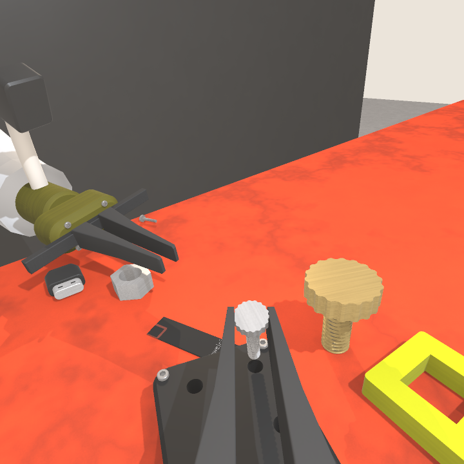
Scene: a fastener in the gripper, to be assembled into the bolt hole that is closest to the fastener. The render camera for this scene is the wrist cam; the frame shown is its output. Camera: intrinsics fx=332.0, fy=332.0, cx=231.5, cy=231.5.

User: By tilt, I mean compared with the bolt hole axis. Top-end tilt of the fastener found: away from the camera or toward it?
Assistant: The top end is tilted 16° toward the camera.
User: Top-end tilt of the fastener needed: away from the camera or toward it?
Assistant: The top end needs tilting 16° away from the camera.
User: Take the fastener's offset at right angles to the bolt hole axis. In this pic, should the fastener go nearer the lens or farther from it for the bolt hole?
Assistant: Nearer
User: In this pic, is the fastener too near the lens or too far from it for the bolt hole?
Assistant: Too far
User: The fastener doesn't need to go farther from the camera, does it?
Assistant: No, it doesn't.
